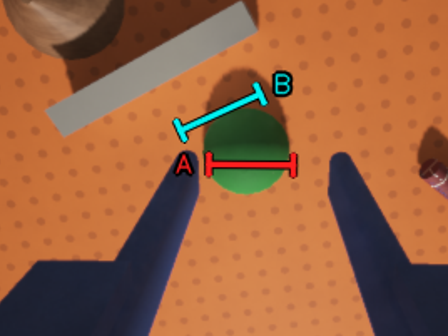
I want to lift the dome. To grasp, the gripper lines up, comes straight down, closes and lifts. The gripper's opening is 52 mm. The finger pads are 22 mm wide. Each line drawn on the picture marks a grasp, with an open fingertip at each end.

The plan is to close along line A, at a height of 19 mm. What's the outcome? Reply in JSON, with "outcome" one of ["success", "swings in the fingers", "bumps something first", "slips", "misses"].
{"outcome": "slips"}
